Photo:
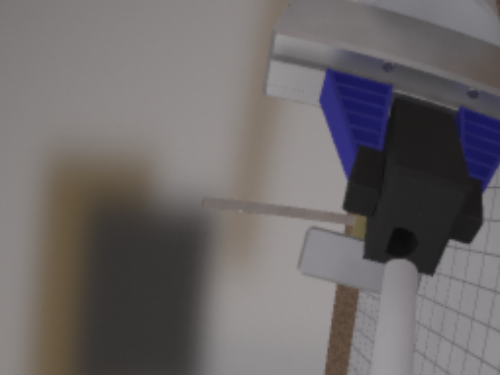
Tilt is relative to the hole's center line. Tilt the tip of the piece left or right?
Left
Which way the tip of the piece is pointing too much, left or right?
It points too much to the right.
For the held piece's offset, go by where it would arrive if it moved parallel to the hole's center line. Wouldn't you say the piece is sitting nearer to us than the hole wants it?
No
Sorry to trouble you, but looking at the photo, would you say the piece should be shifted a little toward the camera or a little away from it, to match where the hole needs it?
toward
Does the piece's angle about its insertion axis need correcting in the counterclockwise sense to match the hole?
No.
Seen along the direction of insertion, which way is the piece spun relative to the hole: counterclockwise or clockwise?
It's spun counterclockwise.
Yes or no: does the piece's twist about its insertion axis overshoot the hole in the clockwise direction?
No
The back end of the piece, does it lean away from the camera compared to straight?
No
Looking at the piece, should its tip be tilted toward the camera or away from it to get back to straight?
toward
